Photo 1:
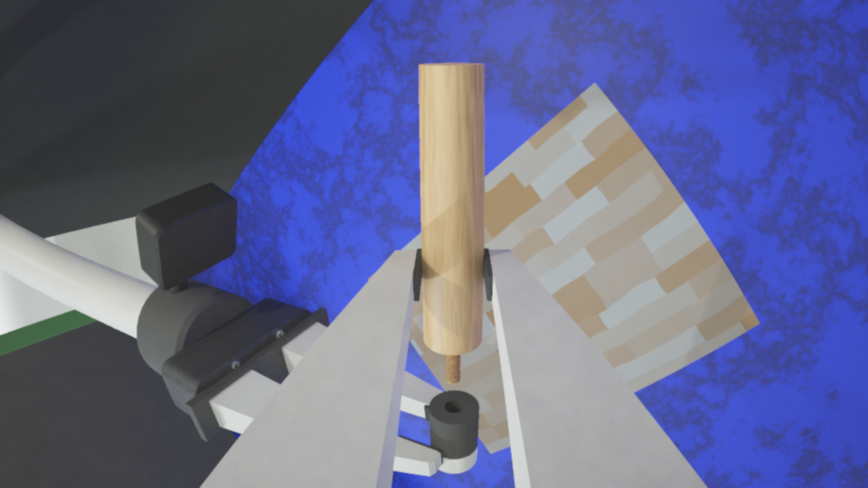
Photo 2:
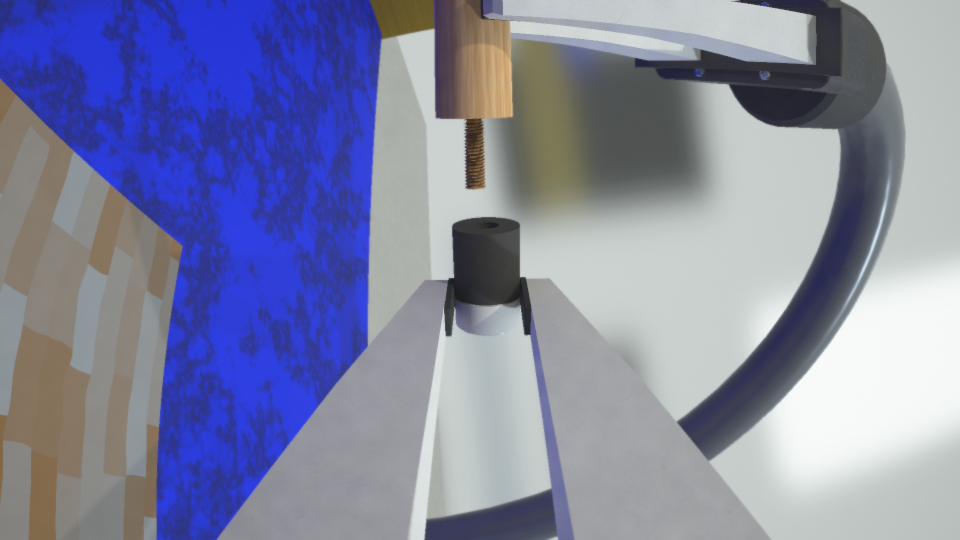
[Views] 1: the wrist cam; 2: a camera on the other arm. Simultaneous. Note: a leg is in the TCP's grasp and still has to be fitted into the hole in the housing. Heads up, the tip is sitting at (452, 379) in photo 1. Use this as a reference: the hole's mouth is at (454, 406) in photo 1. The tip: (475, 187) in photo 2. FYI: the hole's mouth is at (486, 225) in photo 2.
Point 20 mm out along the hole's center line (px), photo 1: (454, 368)
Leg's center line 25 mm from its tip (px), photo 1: (452, 326)
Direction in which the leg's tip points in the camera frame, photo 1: [0.02, 0.92, 0.40]
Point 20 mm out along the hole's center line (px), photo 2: (484, 157)
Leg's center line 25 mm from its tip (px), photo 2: (473, 99)
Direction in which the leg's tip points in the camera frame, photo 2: [0.02, 0.95, 0.32]
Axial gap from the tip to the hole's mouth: 11.6 mm
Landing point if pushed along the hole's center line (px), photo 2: (476, 227)
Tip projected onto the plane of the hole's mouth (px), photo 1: (452, 400)

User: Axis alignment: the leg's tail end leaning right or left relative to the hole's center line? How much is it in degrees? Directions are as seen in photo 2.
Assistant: 0°

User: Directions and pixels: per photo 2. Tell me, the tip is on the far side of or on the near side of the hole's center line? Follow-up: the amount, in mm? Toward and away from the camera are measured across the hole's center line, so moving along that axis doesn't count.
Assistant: Near side, 1.9 mm

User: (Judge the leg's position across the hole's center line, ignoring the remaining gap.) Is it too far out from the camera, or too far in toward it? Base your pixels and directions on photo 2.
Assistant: Too far in toward the camera, 1.9 mm.
